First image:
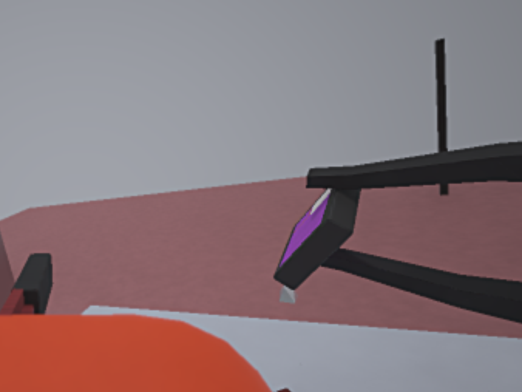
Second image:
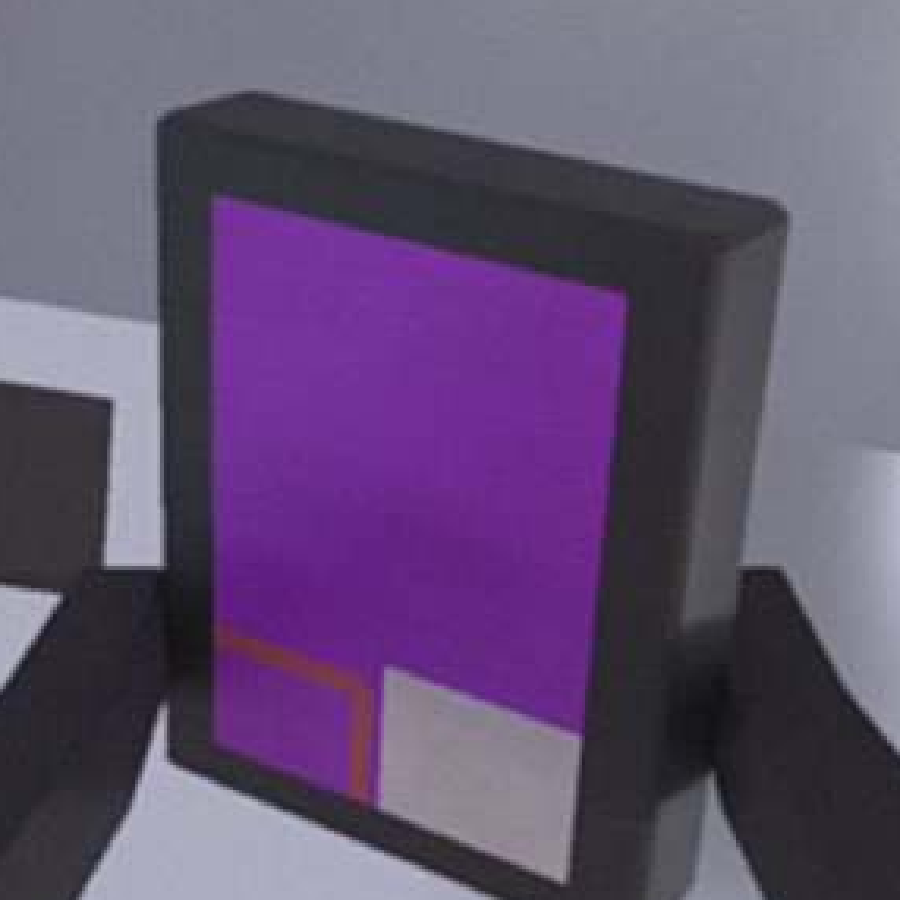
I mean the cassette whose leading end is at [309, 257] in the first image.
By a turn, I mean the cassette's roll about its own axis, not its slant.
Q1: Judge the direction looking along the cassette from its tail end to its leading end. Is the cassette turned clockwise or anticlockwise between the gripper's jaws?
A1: Anticlockwise
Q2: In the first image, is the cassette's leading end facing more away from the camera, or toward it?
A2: Toward
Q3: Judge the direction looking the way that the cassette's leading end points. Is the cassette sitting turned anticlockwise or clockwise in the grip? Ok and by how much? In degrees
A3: Anticlockwise, 30.8 degrees
